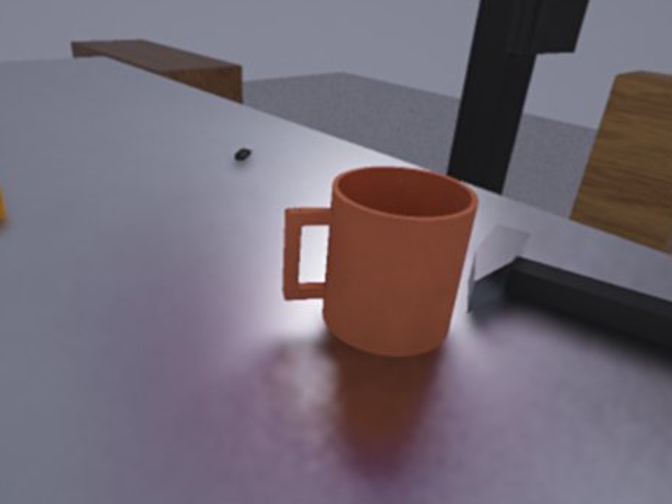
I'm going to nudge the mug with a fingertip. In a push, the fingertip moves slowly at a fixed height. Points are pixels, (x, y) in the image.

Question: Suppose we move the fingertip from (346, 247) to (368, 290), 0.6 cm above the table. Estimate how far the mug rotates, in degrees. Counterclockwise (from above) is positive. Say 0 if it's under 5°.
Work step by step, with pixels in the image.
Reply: In the image, it goes mostly down.
The center of mass is at (383, 266). Projected to the push's height, it's at (377, 308).
The push's line passes through the center of mass.
Pushing down, through the center of mass, slides it with almost no turn.
Answer: 0
